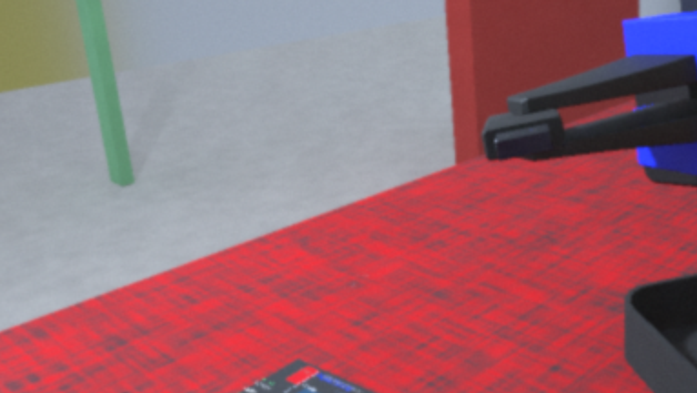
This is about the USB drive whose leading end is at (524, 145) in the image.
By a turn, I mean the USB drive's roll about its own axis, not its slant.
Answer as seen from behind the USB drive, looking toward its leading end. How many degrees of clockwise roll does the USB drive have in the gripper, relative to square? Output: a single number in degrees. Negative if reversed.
4

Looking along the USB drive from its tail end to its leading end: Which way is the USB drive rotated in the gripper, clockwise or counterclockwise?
Clockwise

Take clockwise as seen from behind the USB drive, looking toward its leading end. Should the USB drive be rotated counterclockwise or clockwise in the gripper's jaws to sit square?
Counterclockwise

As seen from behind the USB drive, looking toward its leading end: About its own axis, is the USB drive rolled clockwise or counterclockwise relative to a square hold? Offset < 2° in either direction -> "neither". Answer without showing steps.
Clockwise
